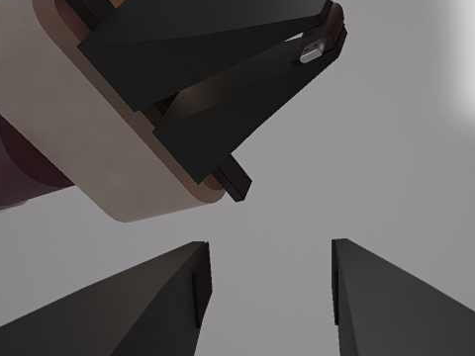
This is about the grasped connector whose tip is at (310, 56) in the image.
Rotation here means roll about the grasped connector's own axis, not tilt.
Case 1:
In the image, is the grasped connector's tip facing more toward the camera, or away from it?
Toward
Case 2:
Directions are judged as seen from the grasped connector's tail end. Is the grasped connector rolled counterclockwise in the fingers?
No
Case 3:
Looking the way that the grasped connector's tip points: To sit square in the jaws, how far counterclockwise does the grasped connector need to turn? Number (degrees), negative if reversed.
+7
